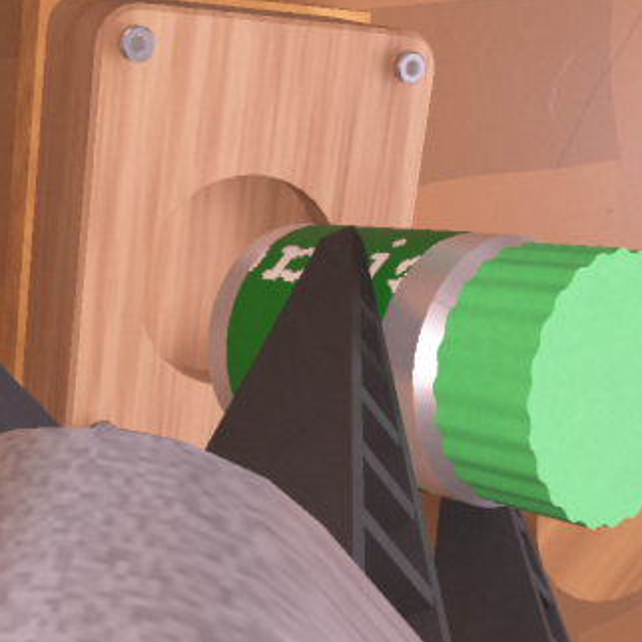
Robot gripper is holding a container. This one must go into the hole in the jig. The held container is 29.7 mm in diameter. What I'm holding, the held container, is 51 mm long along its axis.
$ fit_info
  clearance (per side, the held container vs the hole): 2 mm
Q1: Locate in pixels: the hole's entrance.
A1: (243, 282)

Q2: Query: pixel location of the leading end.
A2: (289, 336)

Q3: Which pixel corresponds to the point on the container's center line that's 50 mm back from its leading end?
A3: (611, 387)

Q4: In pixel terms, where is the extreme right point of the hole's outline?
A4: (339, 268)

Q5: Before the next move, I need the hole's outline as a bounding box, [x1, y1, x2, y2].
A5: [139, 175, 339, 385]

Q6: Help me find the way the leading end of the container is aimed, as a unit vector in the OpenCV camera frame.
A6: [-0.65, -0.07, 0.75]

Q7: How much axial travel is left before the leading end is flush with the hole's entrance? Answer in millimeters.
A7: 29.8 mm

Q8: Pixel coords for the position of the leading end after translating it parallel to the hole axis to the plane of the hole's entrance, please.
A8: (202, 276)

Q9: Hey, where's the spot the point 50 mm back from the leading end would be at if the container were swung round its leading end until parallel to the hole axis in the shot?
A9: (517, 494)

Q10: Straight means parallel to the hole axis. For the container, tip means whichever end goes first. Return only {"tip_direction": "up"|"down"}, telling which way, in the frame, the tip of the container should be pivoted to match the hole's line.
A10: {"tip_direction": "up"}

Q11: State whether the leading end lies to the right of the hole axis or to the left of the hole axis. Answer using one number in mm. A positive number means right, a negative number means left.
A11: -6.7

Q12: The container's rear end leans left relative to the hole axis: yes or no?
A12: No

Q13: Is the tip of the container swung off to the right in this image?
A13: No.

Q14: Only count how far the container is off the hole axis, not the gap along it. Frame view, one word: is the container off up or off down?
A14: up

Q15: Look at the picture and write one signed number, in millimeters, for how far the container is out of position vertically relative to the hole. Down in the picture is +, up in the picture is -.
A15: -1.9 mm
